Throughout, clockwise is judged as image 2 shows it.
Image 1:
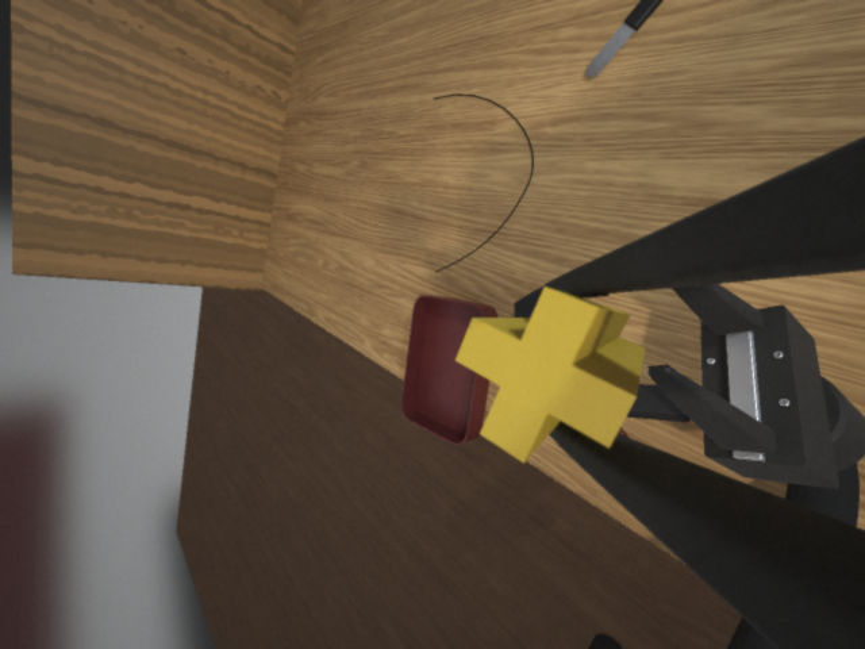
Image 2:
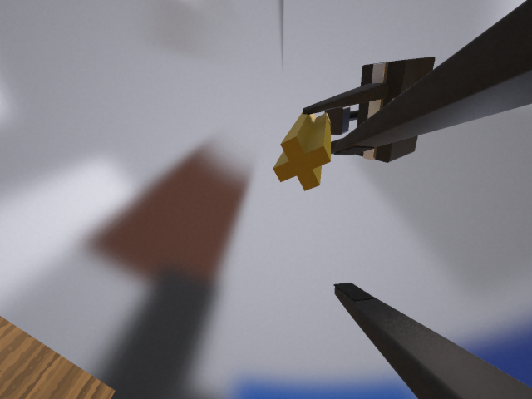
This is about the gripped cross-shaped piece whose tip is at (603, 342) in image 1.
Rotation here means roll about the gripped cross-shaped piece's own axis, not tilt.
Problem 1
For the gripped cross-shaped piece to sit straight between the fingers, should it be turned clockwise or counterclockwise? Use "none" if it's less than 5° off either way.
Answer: Clockwise
